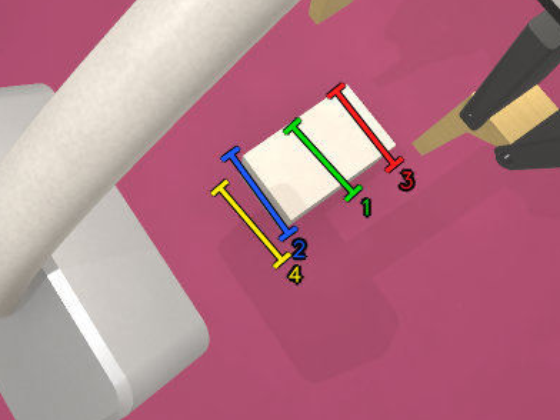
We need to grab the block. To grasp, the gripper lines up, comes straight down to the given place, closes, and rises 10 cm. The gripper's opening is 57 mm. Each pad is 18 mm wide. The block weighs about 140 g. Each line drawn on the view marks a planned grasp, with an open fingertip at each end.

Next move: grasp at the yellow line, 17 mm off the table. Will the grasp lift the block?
No.
